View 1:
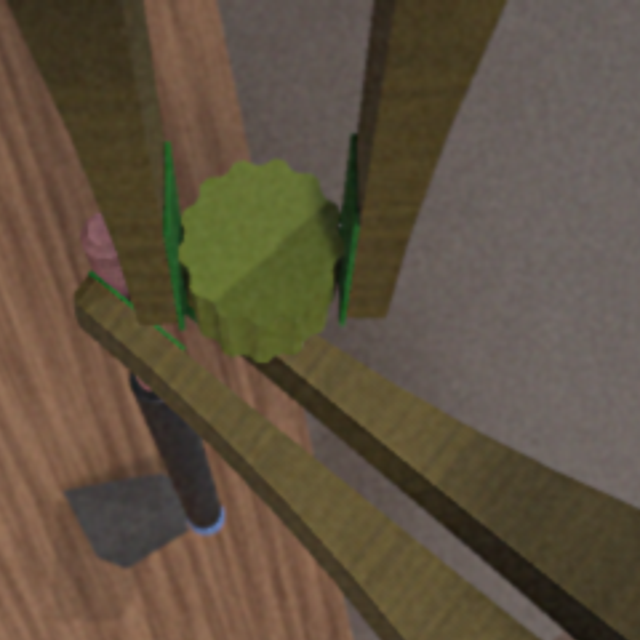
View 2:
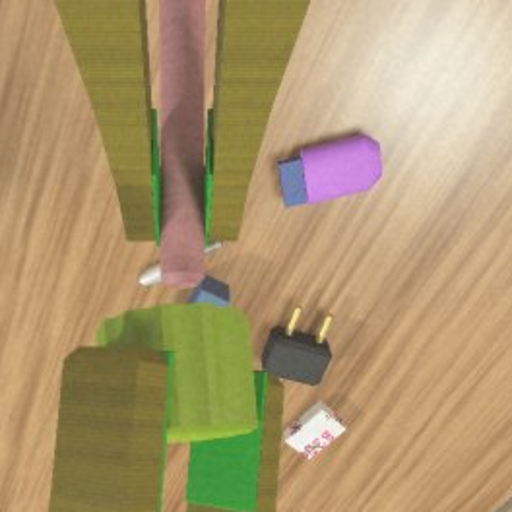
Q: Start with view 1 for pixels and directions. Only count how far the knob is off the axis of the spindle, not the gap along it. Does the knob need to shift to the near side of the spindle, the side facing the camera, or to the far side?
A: far
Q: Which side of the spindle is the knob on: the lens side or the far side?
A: the lens side
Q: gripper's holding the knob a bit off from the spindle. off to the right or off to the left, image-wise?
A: to the right
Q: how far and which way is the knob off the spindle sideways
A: 19 mm right
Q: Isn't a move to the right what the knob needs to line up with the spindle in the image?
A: No
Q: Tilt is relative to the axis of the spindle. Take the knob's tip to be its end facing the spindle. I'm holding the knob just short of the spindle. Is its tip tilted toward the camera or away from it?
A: Away from the camera.
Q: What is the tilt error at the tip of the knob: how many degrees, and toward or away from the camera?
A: 7° away from the camera
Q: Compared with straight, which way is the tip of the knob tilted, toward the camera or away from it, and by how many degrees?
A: Away from the camera, 7°
